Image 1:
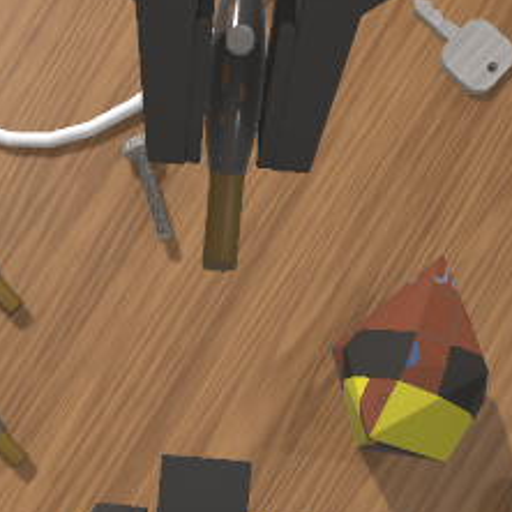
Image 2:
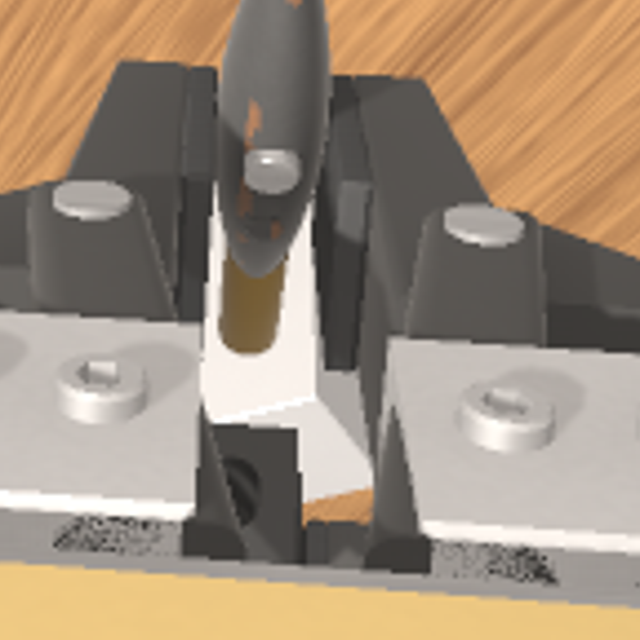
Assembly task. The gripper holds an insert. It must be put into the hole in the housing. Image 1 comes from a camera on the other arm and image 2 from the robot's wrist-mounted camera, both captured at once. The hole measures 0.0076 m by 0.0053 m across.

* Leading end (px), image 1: (219, 266)
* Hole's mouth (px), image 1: (204, 458)
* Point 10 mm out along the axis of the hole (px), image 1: (210, 390)
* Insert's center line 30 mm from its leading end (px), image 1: (236, 61)
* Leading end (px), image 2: (248, 320)
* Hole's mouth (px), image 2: (232, 492)
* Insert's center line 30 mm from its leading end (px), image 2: (273, 99)
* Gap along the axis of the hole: 28 mm
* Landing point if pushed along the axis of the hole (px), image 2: (230, 472)
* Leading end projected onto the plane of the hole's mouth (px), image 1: (202, 457)

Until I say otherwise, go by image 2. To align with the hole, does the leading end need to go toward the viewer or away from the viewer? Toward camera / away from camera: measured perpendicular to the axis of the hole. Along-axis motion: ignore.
Toward

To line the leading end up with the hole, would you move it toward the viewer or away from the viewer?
Toward

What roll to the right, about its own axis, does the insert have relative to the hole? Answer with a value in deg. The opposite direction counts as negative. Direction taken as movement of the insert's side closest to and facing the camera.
0

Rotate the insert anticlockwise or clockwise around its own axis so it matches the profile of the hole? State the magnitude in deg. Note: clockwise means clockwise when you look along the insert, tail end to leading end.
0 degrees

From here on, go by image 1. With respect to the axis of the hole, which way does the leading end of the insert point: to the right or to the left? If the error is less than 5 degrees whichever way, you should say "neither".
neither
